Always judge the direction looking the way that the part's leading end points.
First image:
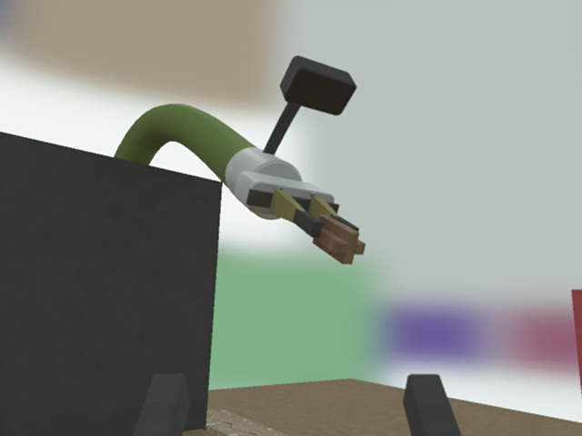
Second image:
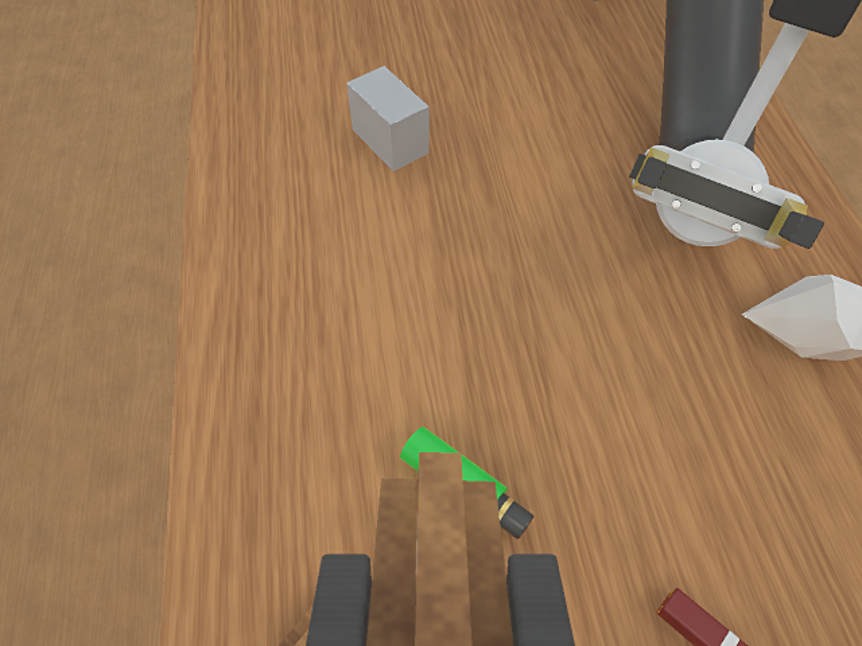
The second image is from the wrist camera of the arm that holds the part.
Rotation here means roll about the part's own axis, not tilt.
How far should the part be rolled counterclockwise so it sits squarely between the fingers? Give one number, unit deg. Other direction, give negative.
2.6

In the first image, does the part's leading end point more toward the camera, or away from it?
Toward

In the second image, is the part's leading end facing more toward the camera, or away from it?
Away

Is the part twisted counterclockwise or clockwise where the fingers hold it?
Clockwise
